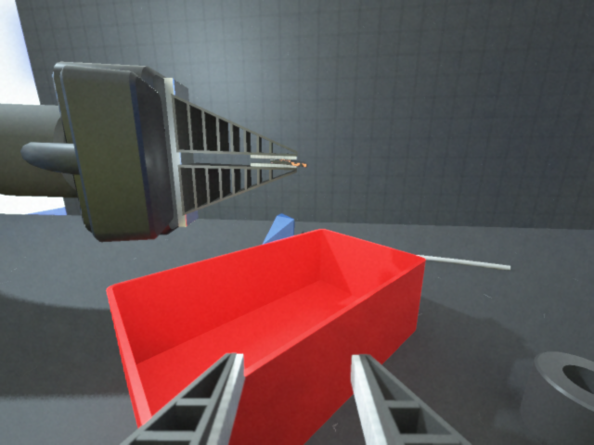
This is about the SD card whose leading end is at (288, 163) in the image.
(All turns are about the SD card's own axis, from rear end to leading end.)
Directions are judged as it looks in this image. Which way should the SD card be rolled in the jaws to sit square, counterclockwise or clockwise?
Counterclockwise
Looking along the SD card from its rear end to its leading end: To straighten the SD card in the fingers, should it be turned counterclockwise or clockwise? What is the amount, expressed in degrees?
4.8° clockwise
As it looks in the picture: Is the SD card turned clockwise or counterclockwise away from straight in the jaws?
Clockwise
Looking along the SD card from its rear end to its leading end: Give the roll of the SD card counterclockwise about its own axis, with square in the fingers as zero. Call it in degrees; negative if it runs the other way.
4.8
